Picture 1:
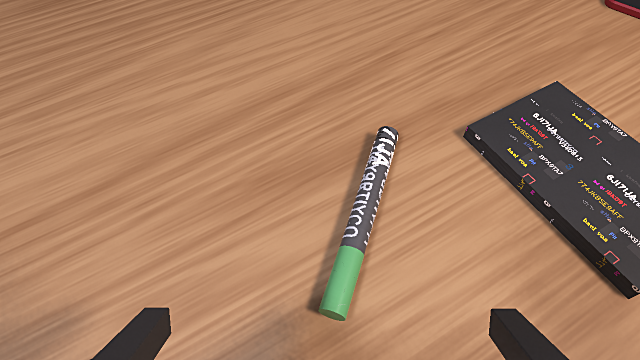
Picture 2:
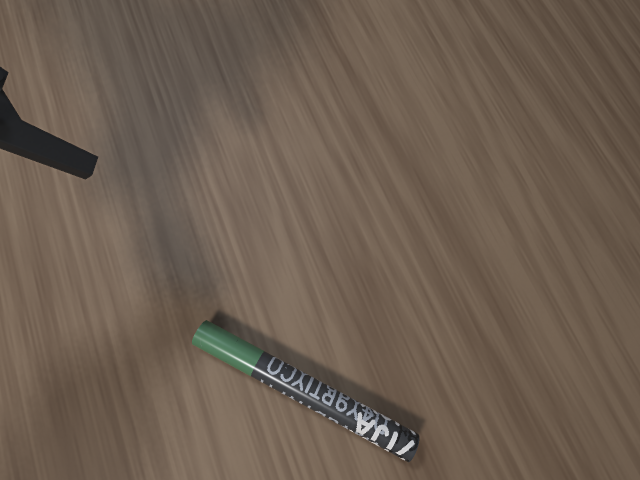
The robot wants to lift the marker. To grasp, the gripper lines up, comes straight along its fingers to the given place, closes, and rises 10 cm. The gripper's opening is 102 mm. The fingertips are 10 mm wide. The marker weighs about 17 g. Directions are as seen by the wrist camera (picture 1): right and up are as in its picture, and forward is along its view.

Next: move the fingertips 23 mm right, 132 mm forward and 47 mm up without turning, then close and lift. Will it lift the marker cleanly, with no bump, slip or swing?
No.

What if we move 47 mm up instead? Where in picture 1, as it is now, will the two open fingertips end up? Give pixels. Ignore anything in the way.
[170, 176] and [489, 175]

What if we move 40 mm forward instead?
[205, 287] and [448, 288]

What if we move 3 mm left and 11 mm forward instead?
[174, 309] and [467, 310]

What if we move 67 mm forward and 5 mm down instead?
[221, 282] and [430, 282]
